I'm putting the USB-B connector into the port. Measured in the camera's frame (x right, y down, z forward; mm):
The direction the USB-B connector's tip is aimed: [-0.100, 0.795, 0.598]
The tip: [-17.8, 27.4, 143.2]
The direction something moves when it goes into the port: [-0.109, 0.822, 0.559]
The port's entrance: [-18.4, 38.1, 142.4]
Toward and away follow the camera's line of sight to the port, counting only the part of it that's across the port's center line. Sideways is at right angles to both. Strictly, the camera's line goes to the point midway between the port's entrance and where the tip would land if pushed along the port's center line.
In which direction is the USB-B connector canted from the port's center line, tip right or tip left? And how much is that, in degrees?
right, 1 deg
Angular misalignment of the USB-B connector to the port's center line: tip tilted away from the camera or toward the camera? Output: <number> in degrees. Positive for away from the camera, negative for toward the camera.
3
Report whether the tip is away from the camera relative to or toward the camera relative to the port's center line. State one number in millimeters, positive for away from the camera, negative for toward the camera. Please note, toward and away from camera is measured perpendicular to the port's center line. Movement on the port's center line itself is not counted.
6.7
